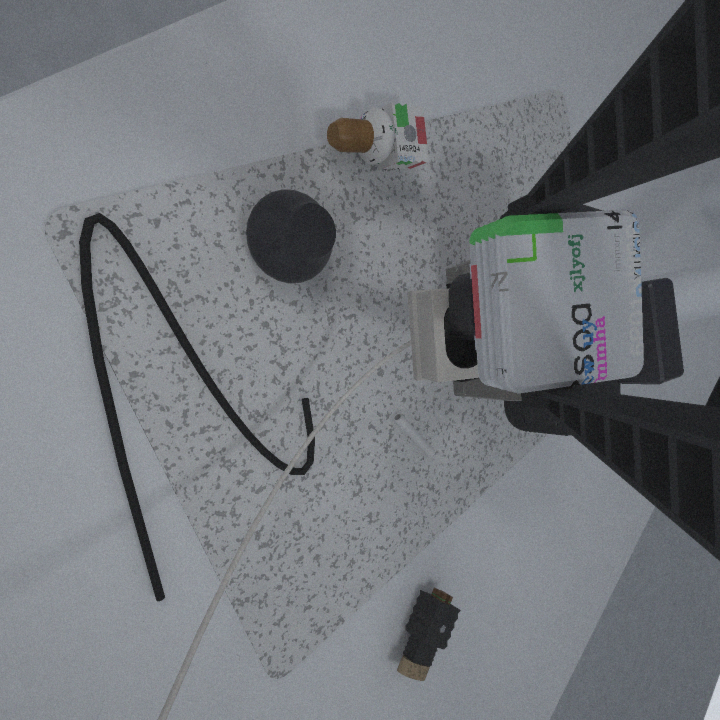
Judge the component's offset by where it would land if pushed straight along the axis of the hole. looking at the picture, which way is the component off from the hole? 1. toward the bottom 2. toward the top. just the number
2
